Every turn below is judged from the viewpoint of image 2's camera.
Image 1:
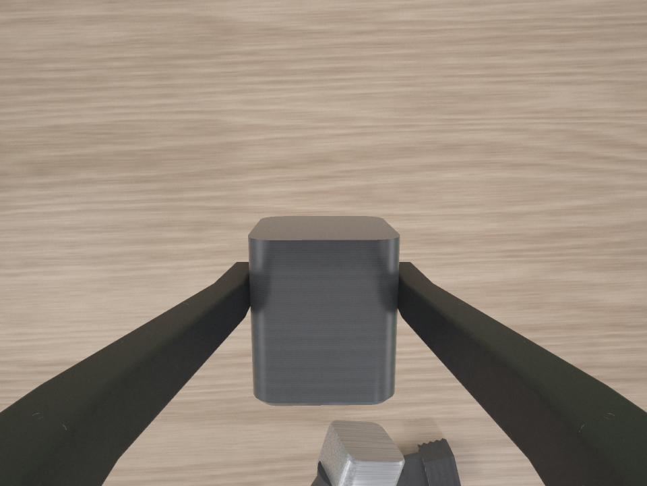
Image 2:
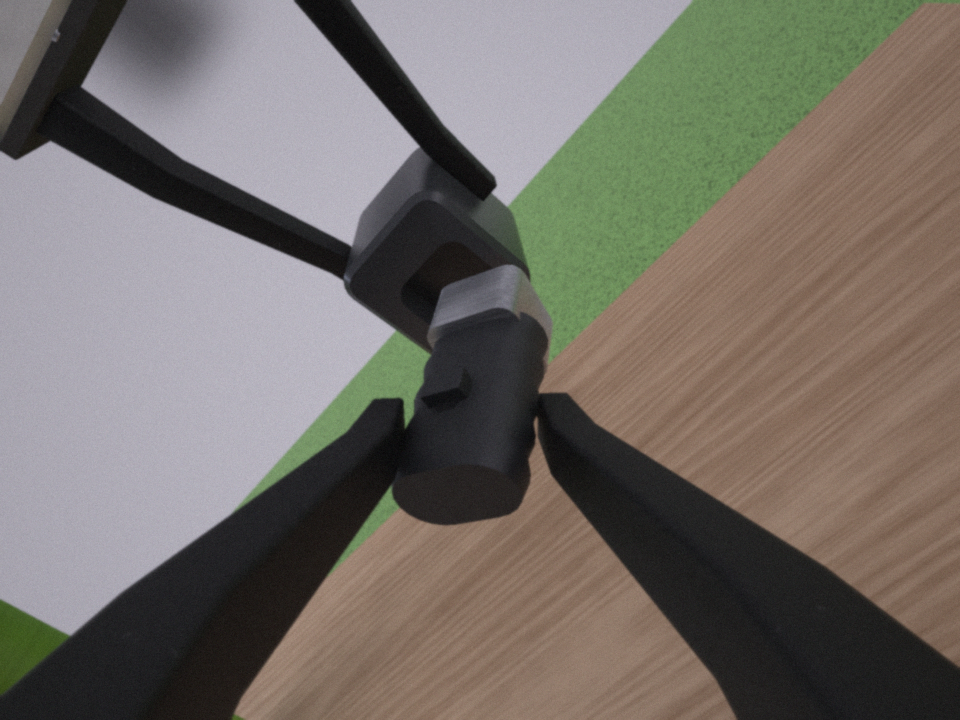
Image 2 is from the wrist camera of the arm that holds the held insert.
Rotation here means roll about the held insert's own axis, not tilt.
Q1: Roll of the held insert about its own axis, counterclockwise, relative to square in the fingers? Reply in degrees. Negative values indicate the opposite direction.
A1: 28.2
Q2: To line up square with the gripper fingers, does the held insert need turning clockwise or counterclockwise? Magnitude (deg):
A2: 28.2° clockwise
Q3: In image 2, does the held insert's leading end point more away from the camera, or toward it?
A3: Away
